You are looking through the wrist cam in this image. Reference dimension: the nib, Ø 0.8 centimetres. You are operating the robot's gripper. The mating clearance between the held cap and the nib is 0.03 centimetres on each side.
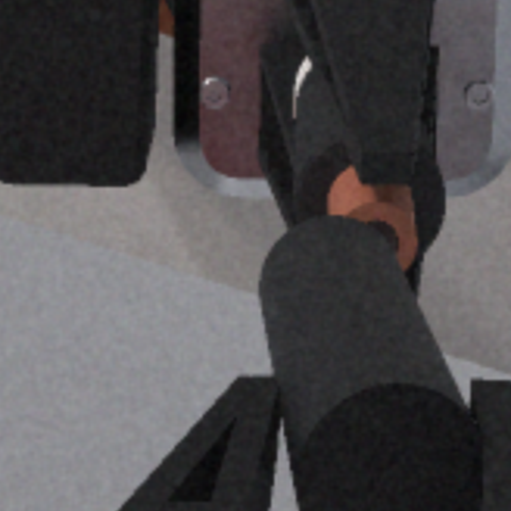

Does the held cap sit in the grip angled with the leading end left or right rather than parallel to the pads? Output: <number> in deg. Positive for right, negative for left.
-7.8
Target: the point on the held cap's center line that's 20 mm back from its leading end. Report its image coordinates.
[359, 377]
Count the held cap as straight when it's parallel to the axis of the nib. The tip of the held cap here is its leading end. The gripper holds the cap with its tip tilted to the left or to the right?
The tip is tilted to the left.
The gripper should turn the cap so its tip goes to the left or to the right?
So the tip goes to the right.
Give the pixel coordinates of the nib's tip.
[380, 273]
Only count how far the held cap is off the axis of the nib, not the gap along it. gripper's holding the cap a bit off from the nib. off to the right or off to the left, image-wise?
to the left
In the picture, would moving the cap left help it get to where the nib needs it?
No
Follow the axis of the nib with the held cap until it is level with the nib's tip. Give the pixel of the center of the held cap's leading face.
[329, 273]
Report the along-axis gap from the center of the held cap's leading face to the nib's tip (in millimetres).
2.9
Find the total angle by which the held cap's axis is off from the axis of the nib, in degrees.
5.0
